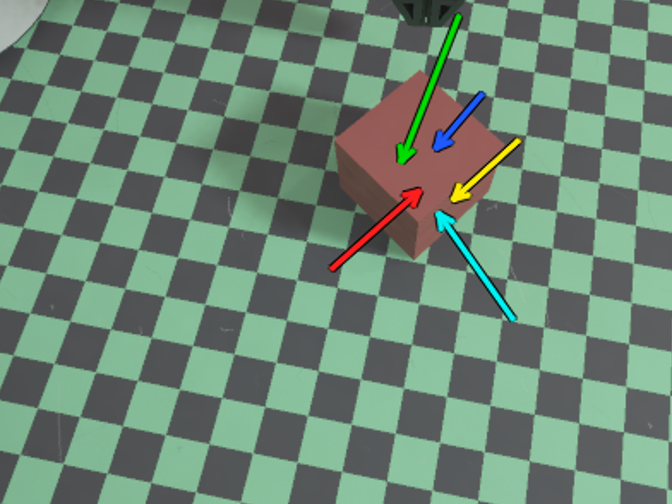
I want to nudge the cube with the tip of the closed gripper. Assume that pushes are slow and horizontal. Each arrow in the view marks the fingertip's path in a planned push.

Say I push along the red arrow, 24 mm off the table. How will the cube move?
It slides, and turns counterclockwise by about 30° (seen from above).
